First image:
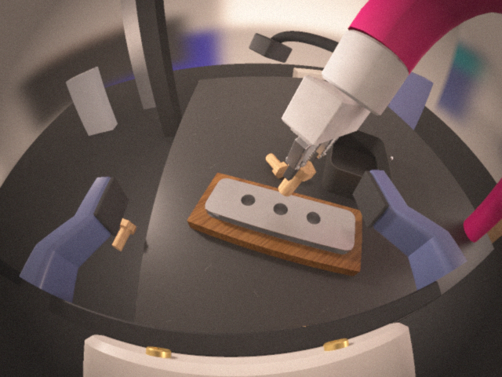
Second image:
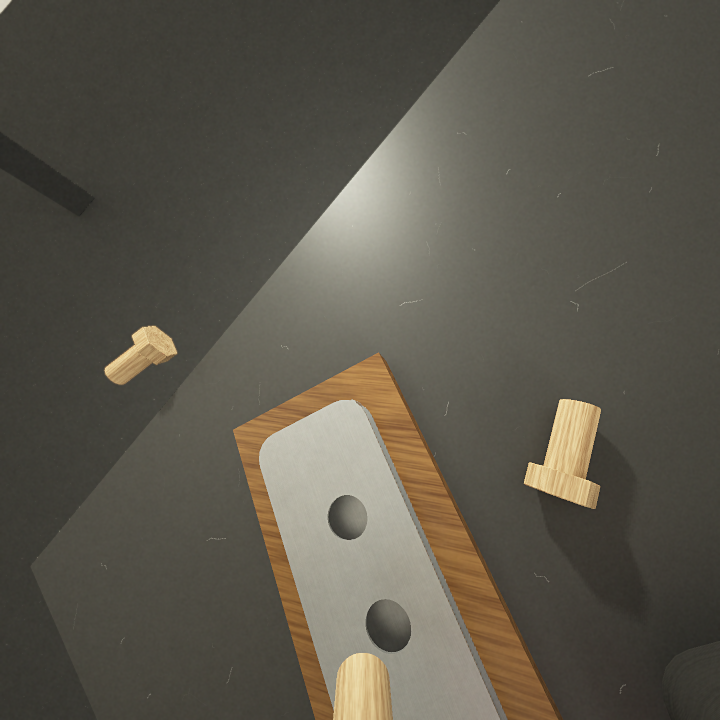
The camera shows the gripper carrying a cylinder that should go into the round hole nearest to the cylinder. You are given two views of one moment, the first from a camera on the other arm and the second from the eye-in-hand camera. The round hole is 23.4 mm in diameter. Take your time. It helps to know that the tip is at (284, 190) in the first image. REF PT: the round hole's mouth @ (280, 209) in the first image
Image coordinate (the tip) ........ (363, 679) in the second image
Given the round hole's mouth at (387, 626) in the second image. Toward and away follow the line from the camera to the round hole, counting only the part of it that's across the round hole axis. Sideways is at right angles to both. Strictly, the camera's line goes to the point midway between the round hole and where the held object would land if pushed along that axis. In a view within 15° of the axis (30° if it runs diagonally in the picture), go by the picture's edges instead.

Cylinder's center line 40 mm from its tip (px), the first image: (299, 170)
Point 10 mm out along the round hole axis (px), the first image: (281, 205)
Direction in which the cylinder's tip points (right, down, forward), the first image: [-0.36, 0.64, 0.68]
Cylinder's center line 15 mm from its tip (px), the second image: (363, 718)
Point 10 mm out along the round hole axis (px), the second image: (383, 635)
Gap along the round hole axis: 44 mm
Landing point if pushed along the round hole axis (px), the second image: (387, 627)
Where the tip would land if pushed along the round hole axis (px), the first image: (281, 209)
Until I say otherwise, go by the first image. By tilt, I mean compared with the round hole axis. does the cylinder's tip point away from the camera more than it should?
no
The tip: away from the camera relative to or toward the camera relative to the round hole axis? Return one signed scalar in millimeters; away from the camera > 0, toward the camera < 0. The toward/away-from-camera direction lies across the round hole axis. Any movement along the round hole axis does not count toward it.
0
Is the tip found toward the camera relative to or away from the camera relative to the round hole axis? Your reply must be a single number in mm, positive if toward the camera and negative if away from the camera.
0
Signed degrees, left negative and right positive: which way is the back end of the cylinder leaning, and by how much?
+20°
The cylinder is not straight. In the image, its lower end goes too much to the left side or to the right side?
left
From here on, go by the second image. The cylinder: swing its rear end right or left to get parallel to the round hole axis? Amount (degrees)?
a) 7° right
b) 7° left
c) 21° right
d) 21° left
d
